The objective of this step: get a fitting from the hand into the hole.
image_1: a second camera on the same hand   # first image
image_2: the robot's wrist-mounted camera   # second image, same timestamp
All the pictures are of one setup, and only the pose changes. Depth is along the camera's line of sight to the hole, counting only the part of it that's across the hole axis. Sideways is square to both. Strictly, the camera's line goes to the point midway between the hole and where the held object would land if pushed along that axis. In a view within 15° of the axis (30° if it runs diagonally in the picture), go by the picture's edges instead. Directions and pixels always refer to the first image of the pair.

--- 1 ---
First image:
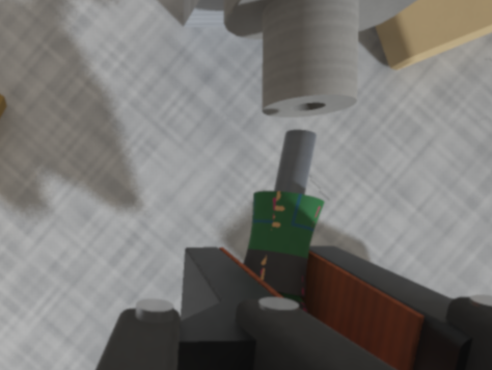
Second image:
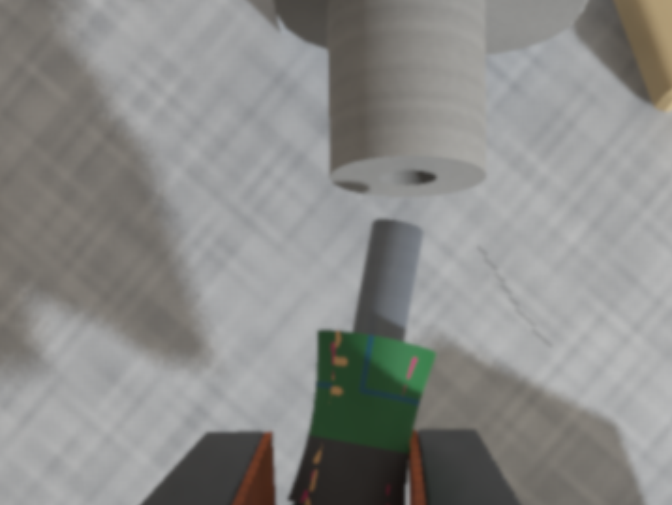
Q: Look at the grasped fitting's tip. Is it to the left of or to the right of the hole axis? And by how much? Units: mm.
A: 1 mm left
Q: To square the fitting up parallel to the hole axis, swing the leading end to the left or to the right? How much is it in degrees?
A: 10° left
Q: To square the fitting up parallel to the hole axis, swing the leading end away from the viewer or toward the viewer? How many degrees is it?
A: 5° toward

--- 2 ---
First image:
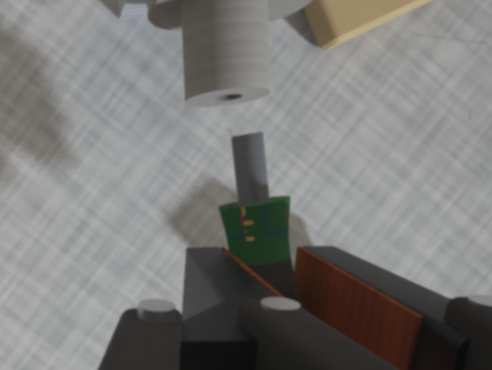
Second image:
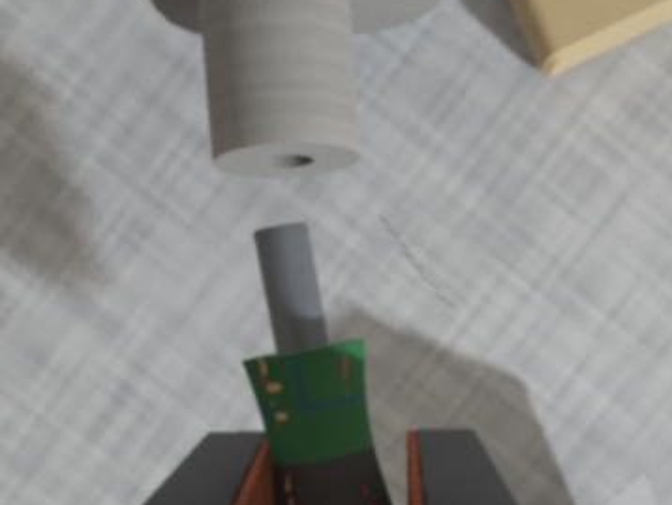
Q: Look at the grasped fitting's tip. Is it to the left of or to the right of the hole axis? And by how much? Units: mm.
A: 3 mm right
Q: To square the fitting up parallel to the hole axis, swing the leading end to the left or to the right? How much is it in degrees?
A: 4° right
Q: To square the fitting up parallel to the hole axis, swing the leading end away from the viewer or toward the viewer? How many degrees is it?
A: 7° away
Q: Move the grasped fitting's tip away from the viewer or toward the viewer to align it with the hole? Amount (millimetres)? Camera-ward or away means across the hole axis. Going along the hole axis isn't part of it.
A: 11 mm away

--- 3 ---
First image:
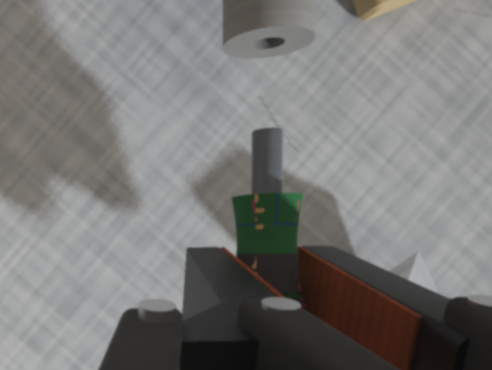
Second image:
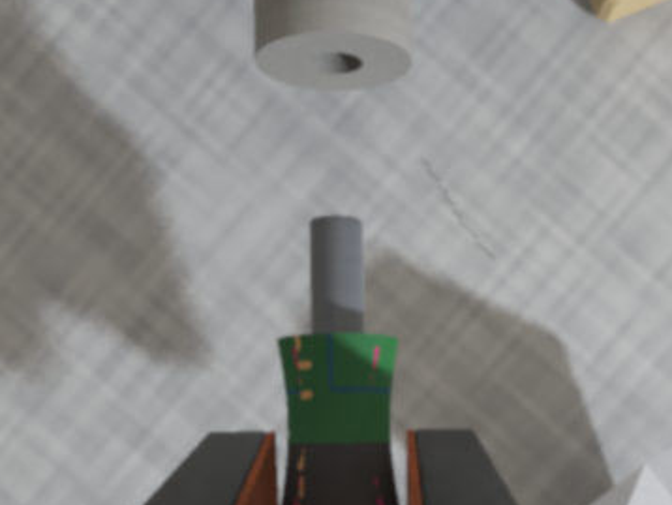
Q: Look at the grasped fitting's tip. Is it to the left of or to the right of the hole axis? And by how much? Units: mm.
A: 0 mm
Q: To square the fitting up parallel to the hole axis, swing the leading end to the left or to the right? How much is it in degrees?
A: 0°
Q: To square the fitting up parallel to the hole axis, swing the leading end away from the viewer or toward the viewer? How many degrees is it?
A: 0°
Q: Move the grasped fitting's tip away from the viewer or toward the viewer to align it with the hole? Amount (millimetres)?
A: 0 mm

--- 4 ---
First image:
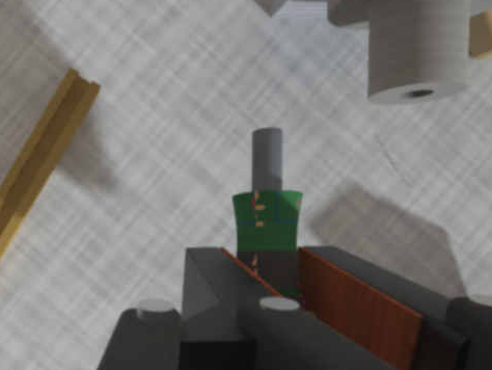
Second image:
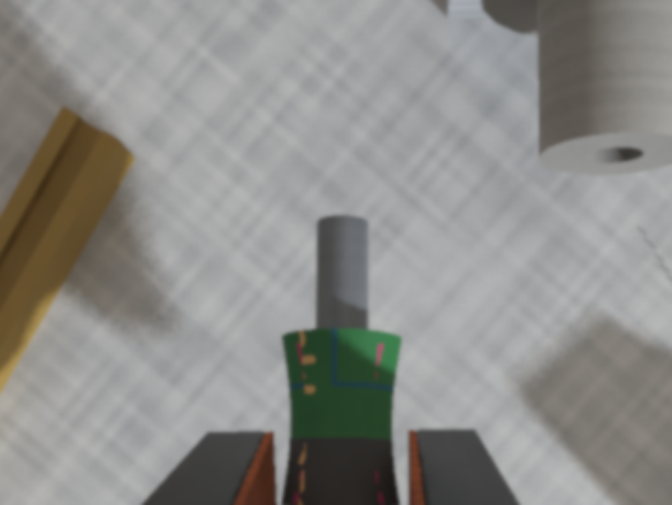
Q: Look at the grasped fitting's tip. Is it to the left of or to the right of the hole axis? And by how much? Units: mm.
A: 25 mm left
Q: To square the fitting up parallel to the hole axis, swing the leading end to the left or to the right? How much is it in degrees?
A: 0°
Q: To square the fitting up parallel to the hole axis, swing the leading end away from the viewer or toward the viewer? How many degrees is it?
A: 3° toward
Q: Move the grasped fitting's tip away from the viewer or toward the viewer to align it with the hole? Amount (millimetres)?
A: 14 mm away

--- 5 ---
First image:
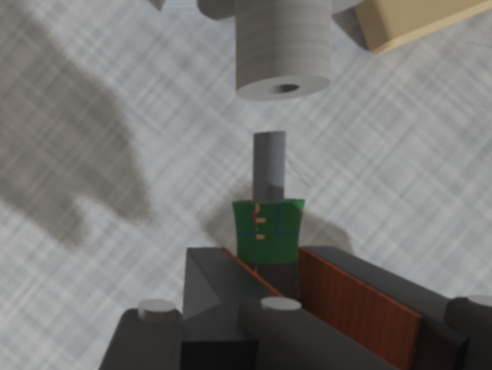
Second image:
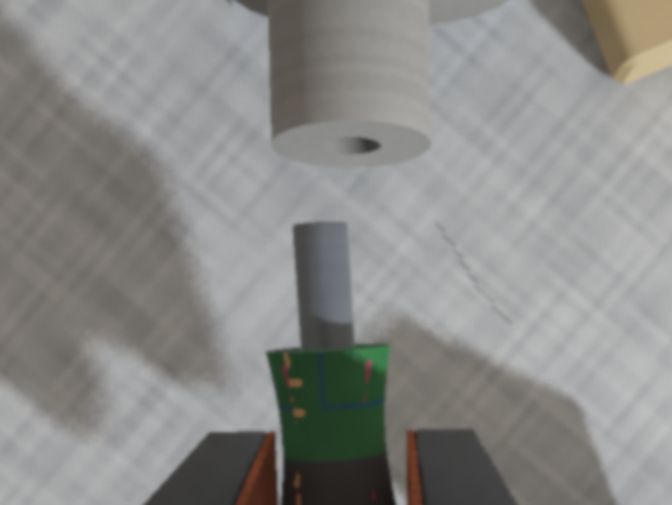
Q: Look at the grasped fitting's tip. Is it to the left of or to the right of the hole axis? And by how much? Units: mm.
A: 2 mm left
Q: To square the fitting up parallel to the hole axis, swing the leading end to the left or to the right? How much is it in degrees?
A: 1° left
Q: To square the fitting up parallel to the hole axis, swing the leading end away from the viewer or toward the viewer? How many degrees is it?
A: 9° away
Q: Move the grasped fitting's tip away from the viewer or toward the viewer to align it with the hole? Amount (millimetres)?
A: 3 mm away
